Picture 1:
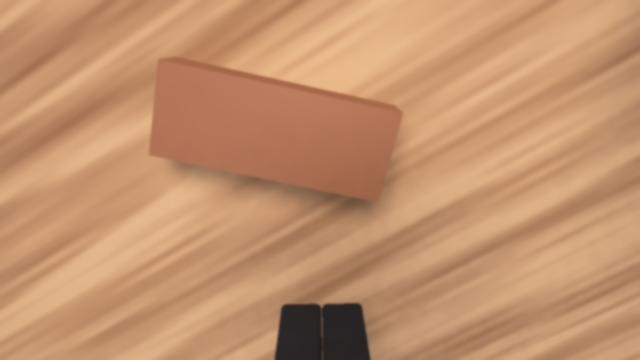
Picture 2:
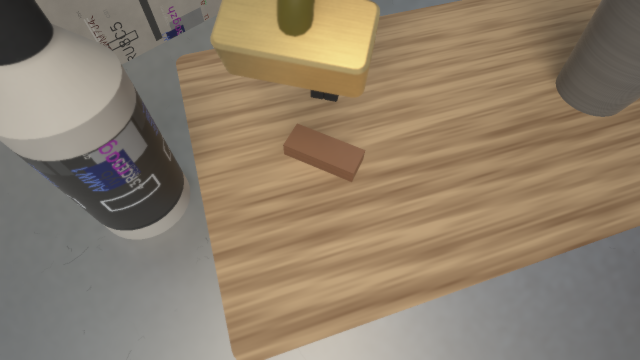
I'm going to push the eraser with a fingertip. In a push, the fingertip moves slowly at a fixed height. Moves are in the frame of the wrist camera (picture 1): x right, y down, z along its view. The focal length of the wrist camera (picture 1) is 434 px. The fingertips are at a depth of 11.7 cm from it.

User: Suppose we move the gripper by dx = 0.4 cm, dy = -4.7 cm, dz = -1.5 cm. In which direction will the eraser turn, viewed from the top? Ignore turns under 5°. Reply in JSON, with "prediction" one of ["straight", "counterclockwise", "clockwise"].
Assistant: {"prediction": "counterclockwise"}
